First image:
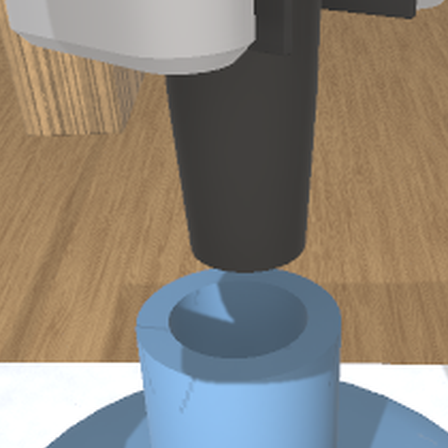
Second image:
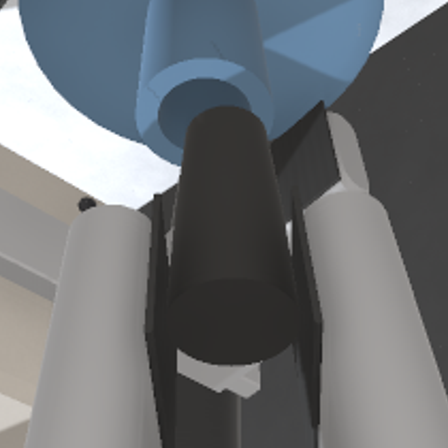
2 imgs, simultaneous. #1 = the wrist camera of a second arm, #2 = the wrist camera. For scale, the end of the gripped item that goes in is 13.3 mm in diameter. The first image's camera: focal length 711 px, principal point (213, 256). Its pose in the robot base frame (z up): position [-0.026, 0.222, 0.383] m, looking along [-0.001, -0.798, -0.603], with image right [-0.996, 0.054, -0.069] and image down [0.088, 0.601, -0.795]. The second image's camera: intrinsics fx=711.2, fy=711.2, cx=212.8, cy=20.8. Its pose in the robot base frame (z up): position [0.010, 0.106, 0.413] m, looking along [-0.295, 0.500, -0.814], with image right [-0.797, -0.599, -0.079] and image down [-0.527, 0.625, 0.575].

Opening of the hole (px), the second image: (204, 117)
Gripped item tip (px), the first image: (247, 242)
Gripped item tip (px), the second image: (226, 138)
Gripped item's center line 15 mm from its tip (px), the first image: (242, 96)

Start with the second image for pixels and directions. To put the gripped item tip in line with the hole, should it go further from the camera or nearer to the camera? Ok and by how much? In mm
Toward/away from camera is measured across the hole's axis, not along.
Further, 1 mm

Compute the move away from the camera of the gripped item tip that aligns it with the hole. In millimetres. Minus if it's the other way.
1

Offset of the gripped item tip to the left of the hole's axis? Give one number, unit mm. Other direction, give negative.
-3

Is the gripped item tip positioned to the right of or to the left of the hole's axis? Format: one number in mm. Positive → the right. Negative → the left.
3
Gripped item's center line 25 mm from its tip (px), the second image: (231, 286)
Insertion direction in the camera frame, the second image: [-0.02, -0.49, 0.87]
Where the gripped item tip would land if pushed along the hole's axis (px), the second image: (224, 109)
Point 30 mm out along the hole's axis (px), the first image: (222, 5)
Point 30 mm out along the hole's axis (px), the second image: (208, 279)
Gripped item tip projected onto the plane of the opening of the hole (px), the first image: (250, 300)
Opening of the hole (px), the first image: (237, 316)

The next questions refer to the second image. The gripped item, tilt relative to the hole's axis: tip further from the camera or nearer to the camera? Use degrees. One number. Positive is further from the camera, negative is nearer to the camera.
-1.1
